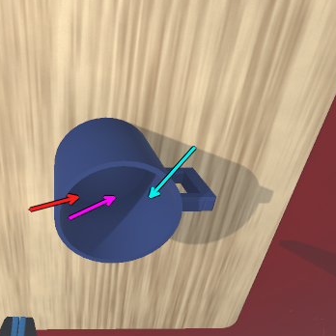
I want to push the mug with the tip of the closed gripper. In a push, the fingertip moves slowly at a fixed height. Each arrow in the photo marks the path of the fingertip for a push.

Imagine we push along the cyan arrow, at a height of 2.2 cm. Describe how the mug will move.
It slides, and turns clockwise by about 35° (seen from above).
